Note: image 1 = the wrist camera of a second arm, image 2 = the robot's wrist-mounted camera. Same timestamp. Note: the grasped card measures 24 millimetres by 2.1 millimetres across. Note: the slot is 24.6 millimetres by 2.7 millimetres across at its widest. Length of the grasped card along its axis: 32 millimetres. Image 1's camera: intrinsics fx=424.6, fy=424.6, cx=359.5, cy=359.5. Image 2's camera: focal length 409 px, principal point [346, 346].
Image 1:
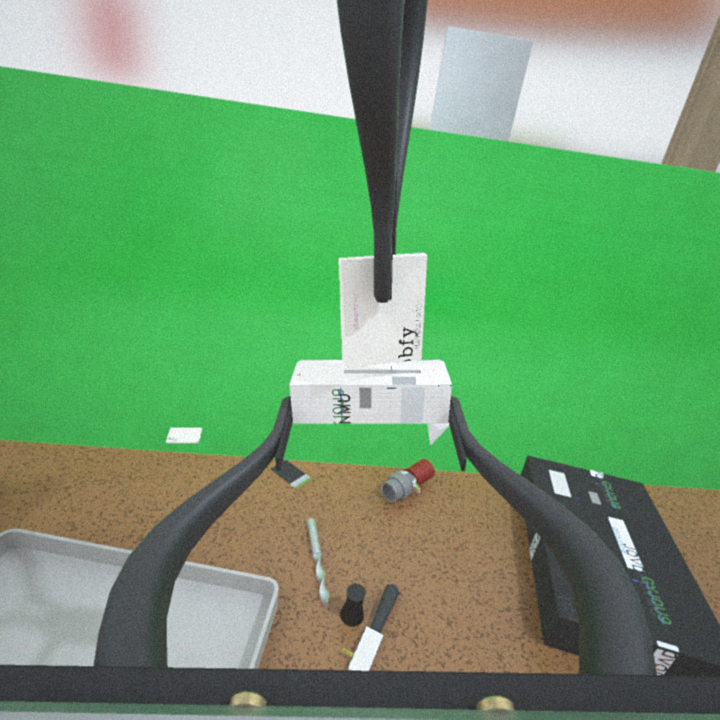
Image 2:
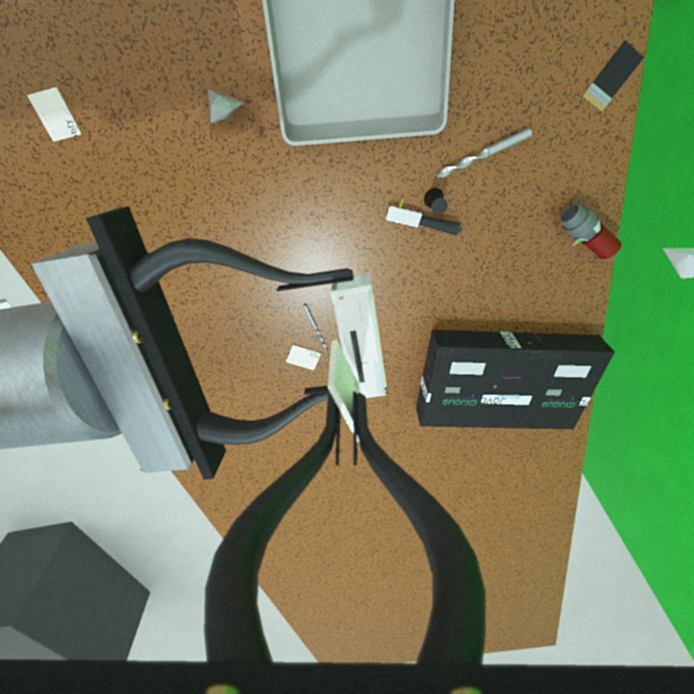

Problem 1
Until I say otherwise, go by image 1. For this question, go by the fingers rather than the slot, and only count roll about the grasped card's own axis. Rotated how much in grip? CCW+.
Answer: +24°

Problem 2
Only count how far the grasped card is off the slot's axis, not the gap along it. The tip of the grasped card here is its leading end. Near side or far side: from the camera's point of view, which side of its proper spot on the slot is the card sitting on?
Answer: Near side

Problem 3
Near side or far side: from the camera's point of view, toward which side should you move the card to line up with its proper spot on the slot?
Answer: Far side

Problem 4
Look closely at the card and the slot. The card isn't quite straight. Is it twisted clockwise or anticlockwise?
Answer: anticlockwise

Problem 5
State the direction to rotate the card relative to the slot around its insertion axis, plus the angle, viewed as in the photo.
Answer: clockwise, 14°

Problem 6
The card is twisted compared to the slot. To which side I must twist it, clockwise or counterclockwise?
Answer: Clockwise
